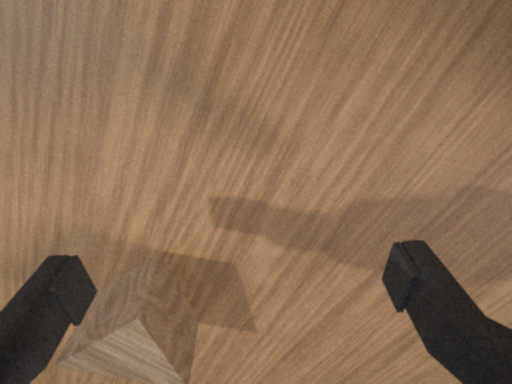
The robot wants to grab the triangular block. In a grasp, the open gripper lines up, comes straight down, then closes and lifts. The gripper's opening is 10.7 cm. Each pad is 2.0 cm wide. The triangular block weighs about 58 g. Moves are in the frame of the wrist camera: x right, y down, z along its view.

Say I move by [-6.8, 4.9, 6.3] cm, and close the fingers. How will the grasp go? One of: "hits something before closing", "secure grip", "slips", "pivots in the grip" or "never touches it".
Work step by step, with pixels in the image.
Open fingertips: [33, 327] and [218, 320]
Their height above the table: 2.4 cm
Way in: clear.
The fingers overlap it by 1.9 cm from their tips.
Width at the pads: 6.1 cm
Once gripped, the pads press on it about 5° from head-on.
Weight: about 58 g
Center of mass: [141, 323], 0.9 cm horizontally from the middle of where it's gripped
The pads can hold that.
Answer: secure grip

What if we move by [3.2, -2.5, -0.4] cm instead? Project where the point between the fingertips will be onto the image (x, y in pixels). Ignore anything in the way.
[329, 198]

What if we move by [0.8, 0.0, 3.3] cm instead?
[257, 248]

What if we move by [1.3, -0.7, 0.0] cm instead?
[273, 247]

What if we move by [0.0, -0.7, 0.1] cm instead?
[237, 246]

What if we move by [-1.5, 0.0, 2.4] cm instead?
[208, 253]

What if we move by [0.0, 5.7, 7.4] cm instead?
[245, 327]
